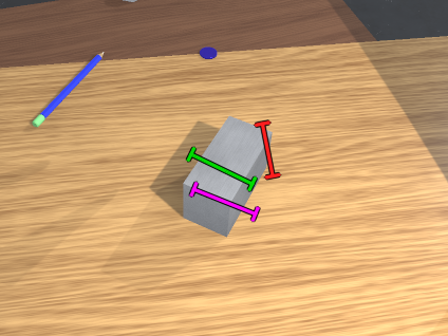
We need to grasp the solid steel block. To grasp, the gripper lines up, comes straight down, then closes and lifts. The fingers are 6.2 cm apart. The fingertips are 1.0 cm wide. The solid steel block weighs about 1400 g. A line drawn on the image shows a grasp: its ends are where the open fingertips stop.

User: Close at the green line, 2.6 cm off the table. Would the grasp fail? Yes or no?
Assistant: No
